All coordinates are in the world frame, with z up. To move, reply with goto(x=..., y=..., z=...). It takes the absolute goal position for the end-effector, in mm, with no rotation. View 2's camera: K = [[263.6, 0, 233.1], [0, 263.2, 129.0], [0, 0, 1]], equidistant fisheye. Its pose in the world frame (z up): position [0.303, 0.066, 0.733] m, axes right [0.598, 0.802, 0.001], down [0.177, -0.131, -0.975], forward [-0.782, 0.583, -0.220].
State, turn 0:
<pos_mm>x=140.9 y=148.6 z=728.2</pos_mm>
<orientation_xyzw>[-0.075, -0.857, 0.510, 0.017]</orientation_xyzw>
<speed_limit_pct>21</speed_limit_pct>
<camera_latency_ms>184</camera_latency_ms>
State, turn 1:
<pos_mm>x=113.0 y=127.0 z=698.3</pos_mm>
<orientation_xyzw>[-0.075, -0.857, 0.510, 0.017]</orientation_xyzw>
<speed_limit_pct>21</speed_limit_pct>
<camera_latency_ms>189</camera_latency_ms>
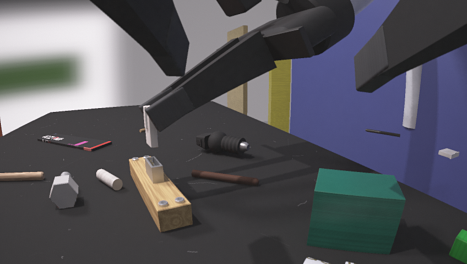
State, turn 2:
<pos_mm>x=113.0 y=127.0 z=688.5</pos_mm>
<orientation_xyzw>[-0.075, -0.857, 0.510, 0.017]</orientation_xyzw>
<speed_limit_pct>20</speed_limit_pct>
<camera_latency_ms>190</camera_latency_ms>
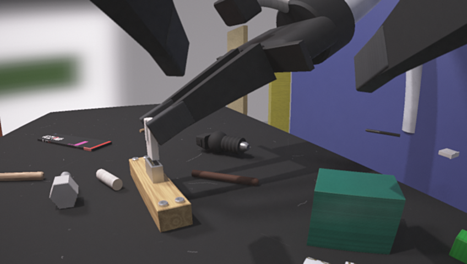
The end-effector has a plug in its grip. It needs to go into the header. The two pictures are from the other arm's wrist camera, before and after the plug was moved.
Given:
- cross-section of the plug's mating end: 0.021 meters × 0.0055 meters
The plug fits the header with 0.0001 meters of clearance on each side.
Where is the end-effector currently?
x=113.0 y=127.0 z=688.5
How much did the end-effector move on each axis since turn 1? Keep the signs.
x=0.0 y=0.0 z=-9.8
